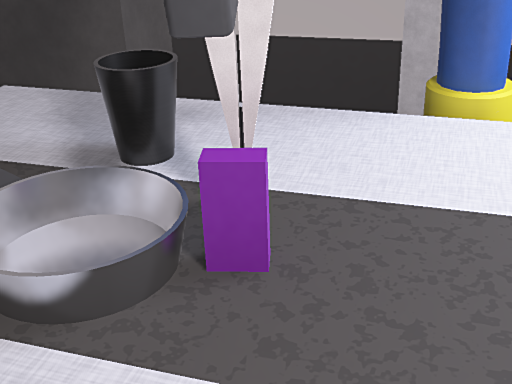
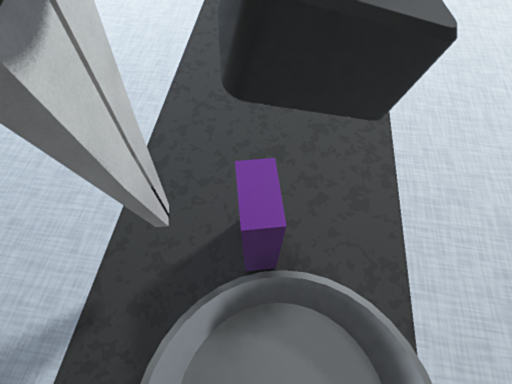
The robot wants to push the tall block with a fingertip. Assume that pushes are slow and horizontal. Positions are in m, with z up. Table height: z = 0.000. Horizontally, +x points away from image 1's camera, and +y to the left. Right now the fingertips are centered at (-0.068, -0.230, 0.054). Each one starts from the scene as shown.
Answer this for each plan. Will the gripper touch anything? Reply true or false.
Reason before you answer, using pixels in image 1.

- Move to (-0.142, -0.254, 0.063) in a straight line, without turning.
Path of the gripper's tip: (243, 151) to (282, 187)
Height above the table: 0.054 m to 0.063 m
After 0.042 m, a finger hits the tall block at (247, 148).
Answer: true

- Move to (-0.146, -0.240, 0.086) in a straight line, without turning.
Path of the gripper's tip: (243, 151) to (255, 152)
Height above the table: 0.054 m to 0.086 m
After 0.043 m, a finger hits the tall block at (237, 148).
Answer: true
